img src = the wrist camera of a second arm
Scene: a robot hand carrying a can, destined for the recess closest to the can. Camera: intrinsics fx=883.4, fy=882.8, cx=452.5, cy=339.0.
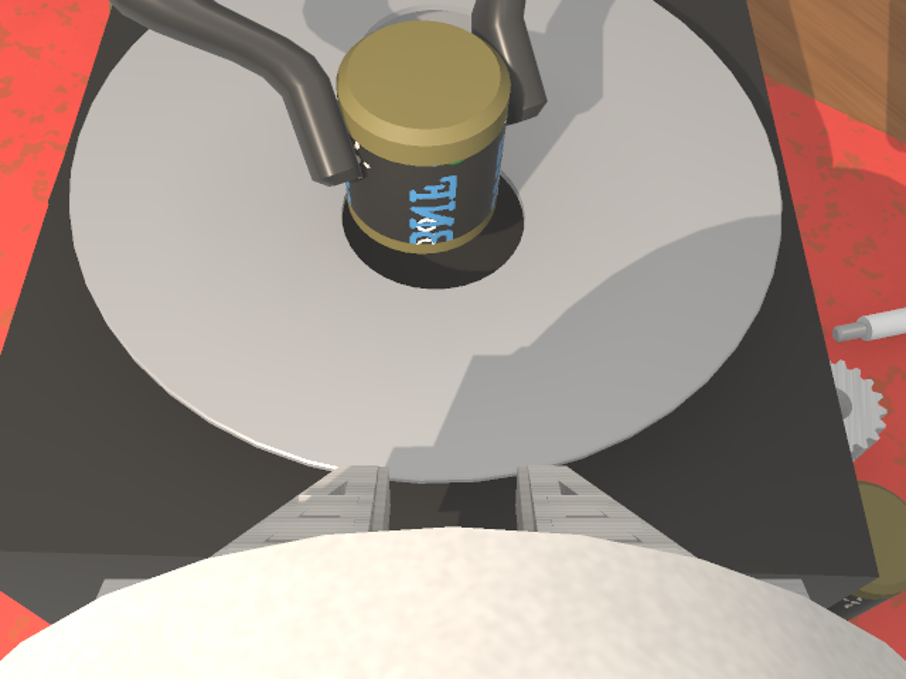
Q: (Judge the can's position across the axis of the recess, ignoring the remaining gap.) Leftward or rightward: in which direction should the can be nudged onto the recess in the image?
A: Rightward
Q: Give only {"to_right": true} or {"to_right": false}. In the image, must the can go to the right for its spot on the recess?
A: {"to_right": true}
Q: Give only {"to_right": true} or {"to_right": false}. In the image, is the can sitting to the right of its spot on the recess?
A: {"to_right": false}
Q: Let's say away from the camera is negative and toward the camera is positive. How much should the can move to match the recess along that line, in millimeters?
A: +2 mm
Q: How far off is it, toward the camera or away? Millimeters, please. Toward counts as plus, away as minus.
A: -2 mm
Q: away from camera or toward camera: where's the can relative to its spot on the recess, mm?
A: away from camera, 2 mm
